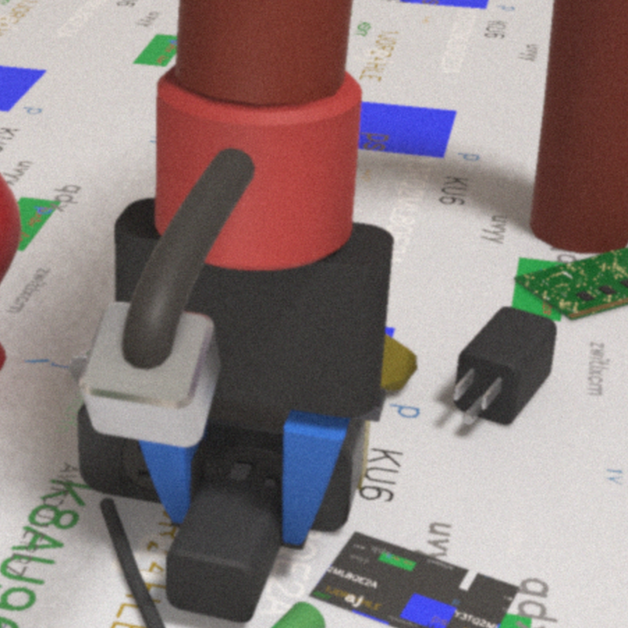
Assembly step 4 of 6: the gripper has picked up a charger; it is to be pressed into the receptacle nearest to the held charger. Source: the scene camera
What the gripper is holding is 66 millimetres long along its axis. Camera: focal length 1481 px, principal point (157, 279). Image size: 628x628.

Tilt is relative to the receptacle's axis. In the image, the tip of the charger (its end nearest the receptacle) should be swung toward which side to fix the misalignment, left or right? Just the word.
left
